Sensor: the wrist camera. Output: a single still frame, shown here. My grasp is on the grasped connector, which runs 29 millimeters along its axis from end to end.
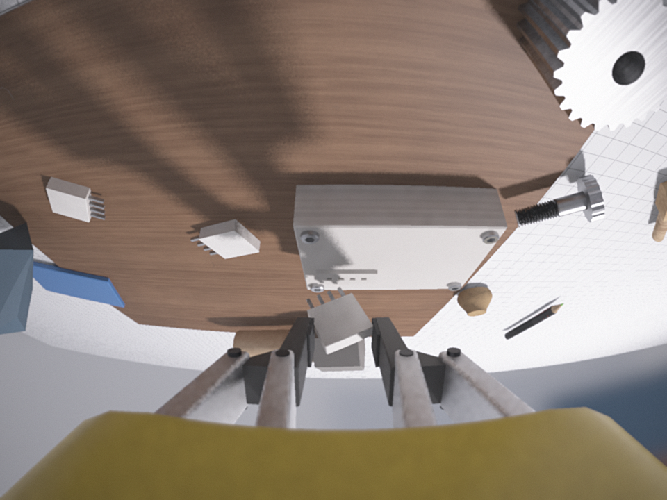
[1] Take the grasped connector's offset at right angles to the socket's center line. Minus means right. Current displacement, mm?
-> 10 mm

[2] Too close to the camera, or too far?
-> Too far.

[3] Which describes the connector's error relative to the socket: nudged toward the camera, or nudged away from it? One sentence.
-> It's nudged away from the camera.

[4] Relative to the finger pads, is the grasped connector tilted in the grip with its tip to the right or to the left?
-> left

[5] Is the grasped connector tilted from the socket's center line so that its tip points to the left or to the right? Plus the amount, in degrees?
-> 24 degrees left

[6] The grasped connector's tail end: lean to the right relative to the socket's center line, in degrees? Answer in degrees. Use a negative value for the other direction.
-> 24

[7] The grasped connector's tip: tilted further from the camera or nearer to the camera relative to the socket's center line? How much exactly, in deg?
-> 23 degrees further

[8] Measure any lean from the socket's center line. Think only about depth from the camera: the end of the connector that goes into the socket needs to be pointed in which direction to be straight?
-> Toward the camera
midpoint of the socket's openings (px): [346, 279]
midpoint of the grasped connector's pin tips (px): [323, 293]
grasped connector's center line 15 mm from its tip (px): [336, 317]
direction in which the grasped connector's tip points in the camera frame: [-0.39, -0.58, 0.71]
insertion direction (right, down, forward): [0.01, -0.88, 0.47]
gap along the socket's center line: 5 mm
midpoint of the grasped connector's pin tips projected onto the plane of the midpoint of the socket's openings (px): [323, 283]
